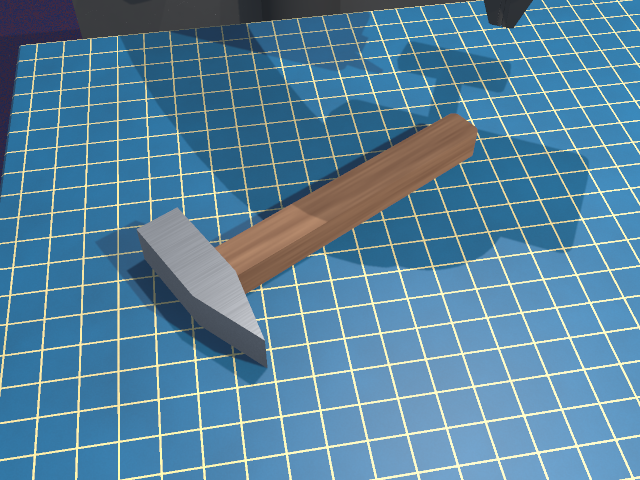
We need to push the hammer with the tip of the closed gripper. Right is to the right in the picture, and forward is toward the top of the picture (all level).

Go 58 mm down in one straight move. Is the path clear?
Yes
